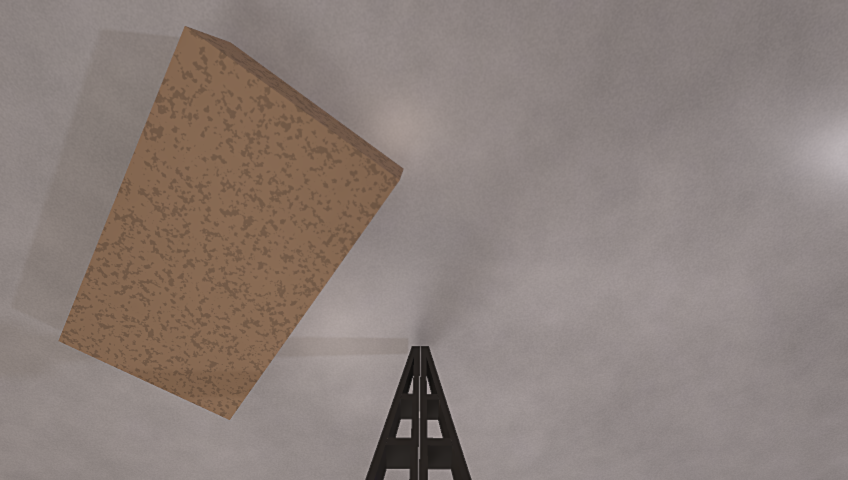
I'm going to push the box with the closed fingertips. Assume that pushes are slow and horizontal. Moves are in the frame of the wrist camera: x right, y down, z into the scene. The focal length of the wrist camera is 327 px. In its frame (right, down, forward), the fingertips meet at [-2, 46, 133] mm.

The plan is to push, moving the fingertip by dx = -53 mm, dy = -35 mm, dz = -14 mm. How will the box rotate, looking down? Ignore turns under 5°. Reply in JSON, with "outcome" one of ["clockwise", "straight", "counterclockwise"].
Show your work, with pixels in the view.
The push goes from [420, 354] to [276, 271].
In the view, it goes mostly left.
The center of mass is at [230, 255]. Projected to the push's height, it's at [238, 249].
The push's line passes through the center of mass.
Pushing left, through the center of mass, slides it with almost no turn.
Answer: {"outcome": "straight"}
